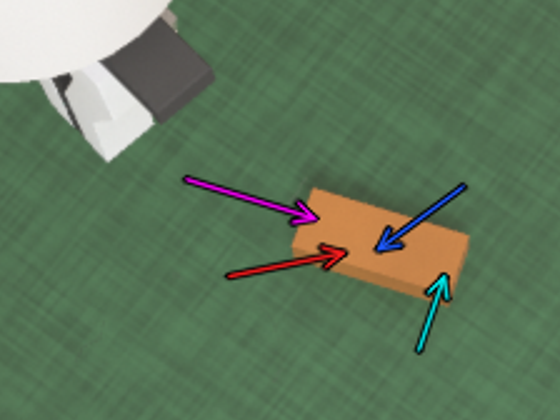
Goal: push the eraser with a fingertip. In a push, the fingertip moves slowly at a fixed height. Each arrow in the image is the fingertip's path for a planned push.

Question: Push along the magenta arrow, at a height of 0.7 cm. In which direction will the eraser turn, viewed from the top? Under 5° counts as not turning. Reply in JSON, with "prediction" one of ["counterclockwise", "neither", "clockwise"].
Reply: {"prediction": "neither"}
